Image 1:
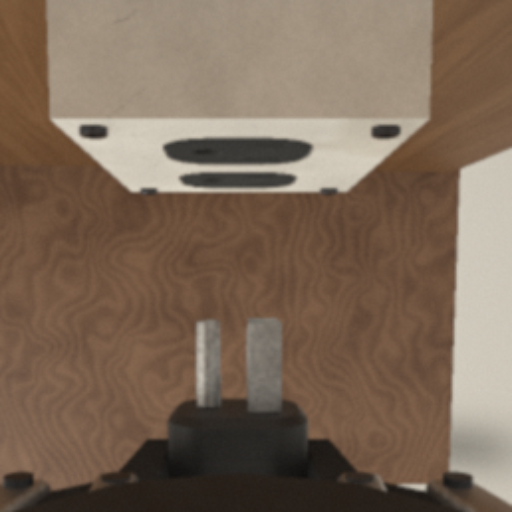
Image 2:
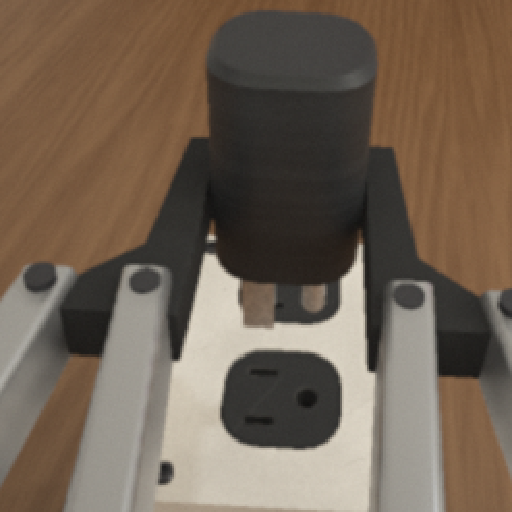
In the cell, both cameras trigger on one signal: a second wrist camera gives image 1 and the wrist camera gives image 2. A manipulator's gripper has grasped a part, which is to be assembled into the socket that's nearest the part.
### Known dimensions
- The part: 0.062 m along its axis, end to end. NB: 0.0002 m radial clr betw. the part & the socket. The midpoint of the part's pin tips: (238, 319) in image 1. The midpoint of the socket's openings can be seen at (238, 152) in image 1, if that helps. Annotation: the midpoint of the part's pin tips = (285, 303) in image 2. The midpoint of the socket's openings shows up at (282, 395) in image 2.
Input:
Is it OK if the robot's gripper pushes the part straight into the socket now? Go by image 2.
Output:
Yes. It's lined up and straight, so slide it straight in.
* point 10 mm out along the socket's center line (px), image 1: (238, 205)
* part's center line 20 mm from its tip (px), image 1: (238, 418)
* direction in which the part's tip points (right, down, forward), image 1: [0.00, -0.99, -0.11]
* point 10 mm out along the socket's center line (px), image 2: (282, 369)
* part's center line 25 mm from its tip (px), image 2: (288, 214)
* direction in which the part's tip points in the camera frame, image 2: [-0.04, 0.84, 0.54]
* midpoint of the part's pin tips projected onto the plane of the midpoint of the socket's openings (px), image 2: (282, 395)
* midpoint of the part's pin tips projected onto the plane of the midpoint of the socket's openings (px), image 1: (238, 152)
